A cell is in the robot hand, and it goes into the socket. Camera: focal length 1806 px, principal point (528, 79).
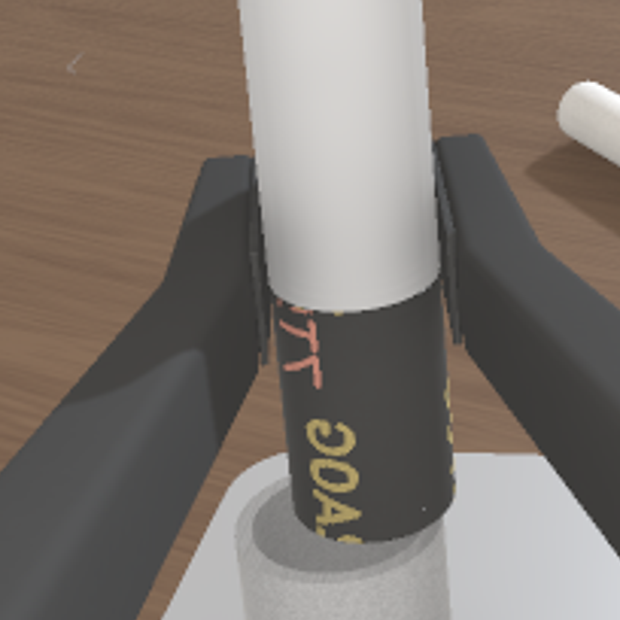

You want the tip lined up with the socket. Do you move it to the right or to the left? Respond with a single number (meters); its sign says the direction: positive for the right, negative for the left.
-0.0032
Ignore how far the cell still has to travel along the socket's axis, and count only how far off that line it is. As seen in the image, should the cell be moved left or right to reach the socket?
Left
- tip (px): (374, 498)
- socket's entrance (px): (339, 519)
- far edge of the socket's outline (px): (335, 472)
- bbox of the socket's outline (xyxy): [252, 471, 426, 573]
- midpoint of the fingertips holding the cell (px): (348, 196)
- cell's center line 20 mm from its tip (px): (356, 295)
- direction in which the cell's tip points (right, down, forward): [0.05, 0.93, 0.35]
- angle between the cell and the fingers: 87.8°
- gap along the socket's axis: 0.0014 m
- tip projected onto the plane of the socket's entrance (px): (376, 511)
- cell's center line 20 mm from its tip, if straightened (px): (356, 295)
